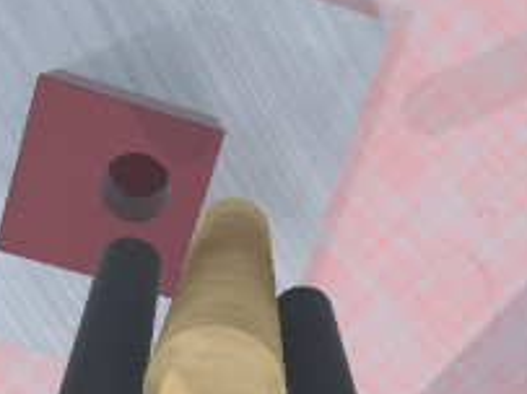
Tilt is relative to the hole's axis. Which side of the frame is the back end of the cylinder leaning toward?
Left
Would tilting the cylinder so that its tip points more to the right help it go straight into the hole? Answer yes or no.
no
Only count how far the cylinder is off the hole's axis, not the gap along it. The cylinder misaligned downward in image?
Yes
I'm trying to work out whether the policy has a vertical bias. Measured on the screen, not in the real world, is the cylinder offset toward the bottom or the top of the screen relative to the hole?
Bottom
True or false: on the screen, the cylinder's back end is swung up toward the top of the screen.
True
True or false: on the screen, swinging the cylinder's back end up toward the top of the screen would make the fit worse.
True
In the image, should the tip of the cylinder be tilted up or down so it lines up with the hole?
up
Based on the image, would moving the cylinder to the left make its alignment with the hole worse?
No
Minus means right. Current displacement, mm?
-21.1 mm
